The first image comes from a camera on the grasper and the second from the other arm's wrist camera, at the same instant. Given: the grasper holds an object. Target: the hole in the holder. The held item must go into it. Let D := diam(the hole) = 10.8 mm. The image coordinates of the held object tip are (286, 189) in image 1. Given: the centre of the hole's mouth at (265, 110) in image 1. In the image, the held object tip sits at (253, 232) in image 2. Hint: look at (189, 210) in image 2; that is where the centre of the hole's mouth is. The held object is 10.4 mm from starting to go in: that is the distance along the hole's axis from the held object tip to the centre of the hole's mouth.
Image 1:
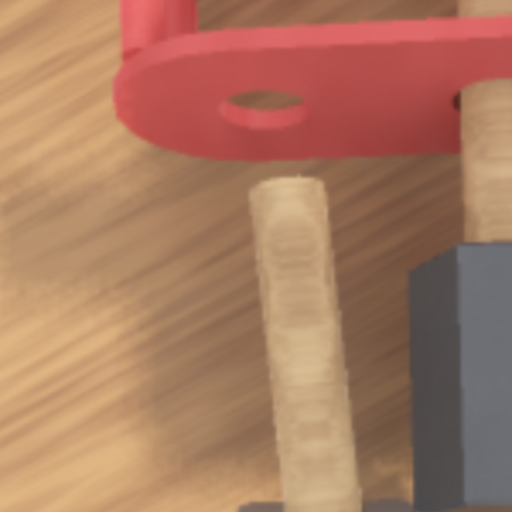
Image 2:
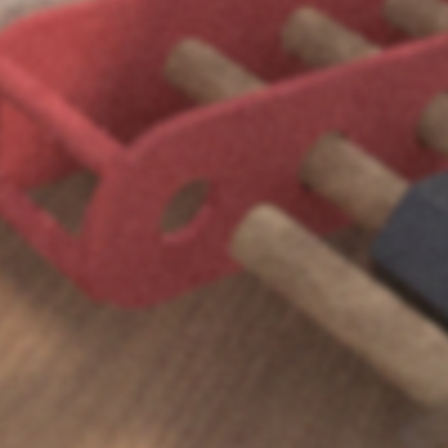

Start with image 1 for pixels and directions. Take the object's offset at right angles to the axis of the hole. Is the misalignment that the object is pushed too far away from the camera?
No

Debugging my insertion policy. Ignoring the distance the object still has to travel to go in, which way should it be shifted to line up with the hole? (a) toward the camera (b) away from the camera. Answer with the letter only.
b

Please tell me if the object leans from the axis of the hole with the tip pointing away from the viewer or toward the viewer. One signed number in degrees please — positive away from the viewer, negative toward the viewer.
-2

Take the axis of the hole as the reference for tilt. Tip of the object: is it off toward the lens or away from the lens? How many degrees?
Toward the lens, 2°

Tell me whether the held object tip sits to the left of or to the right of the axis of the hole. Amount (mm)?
2.3 mm right

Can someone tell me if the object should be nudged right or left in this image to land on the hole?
It should be nudged left.

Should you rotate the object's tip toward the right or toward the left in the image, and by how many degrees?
Toward the right, 5°
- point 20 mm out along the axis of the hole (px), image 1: (268, 276)
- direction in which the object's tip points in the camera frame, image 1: [-0.11, -0.99, 0.01]
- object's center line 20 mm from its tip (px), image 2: (361, 314)
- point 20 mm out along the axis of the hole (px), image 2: (284, 287)
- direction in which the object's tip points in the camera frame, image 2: [-0.65, -0.58, 0.50]
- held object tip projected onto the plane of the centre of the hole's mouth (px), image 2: (204, 194)
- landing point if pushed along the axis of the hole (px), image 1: (285, 102)
